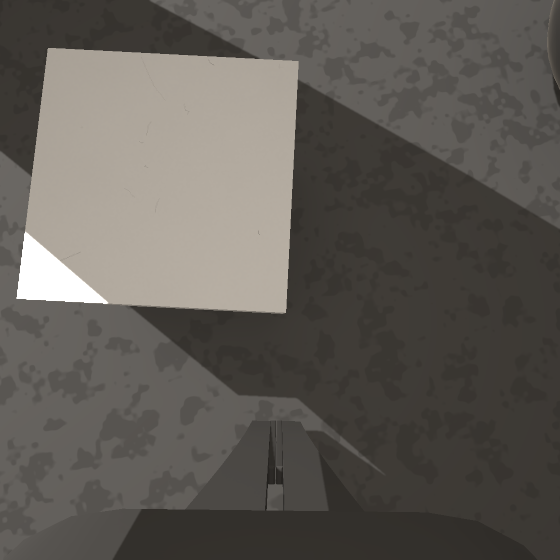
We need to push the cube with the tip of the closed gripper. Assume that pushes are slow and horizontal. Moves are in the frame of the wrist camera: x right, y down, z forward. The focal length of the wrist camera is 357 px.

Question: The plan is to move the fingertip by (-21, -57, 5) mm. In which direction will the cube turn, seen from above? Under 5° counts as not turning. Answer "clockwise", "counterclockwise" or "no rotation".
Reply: no rotation

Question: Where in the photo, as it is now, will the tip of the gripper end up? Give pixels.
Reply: (223, 275)

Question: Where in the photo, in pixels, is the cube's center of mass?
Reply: (193, 212)

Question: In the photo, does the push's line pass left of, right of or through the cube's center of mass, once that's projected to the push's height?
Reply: Through it
